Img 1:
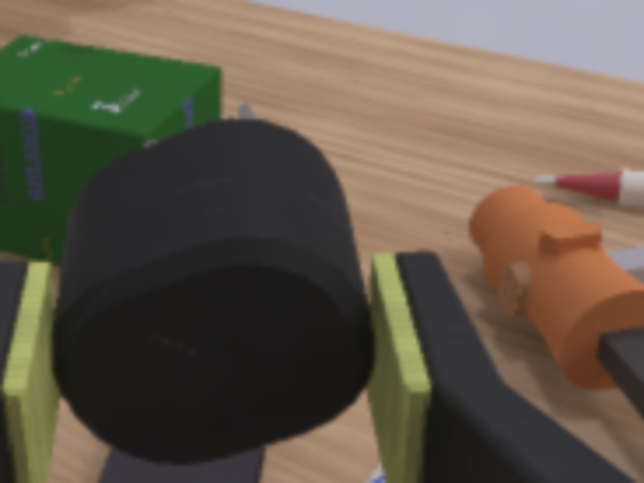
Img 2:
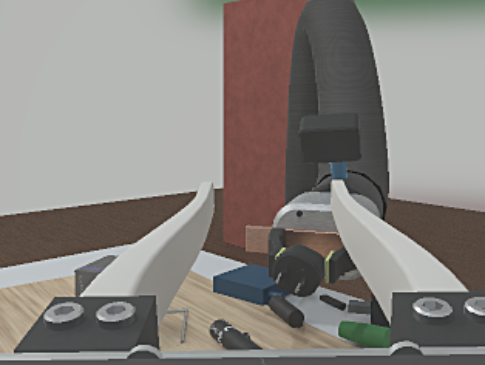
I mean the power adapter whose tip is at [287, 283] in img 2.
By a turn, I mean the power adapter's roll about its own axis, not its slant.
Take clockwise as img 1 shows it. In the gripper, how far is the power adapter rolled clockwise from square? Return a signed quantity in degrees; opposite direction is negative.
-22
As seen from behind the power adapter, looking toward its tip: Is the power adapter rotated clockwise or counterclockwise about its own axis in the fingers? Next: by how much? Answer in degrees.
counterclockwise, 22 deg
